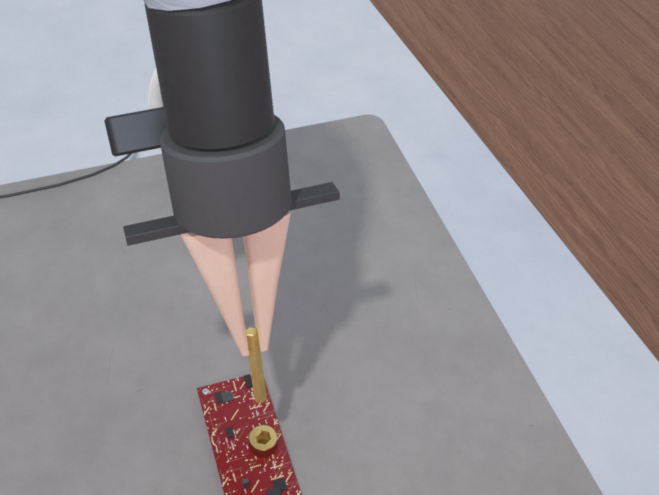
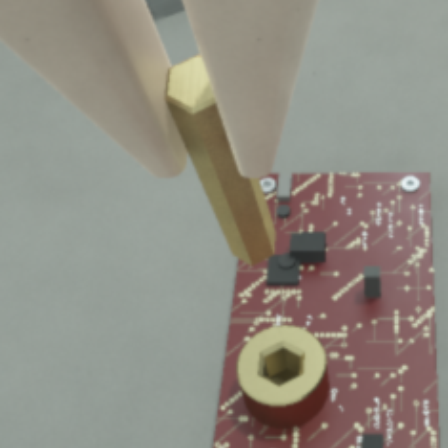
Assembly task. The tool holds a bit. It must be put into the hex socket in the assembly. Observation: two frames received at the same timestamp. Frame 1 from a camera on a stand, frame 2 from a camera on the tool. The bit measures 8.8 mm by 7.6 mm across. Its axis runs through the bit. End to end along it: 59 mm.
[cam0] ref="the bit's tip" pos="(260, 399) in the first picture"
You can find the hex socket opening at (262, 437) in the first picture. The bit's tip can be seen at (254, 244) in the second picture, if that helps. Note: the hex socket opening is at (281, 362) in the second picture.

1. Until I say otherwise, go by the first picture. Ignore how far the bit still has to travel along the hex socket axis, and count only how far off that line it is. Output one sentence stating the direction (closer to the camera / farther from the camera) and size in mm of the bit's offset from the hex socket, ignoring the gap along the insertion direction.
The bit is 3.0 mm farther from the camera.
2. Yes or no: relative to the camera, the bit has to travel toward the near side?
Yes
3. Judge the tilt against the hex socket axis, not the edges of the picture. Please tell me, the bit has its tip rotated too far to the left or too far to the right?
Too far to the right.
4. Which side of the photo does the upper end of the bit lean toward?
The left.
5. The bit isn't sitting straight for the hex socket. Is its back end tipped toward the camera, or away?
Away
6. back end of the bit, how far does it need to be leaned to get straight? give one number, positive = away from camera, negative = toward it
-16°
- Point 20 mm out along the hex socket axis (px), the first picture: (262, 423)
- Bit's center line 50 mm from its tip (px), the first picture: (252, 341)
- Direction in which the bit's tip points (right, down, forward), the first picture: [0.06, 0.83, 0.55]
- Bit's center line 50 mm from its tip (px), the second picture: (206, 113)
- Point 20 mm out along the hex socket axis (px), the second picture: (271, 313)
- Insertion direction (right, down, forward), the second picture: [0.02, 0.67, 0.74]
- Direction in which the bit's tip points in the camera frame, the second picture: [0.00, 0.43, 0.90]
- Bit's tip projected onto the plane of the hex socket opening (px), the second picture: (280, 375)
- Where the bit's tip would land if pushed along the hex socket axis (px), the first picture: (261, 433)
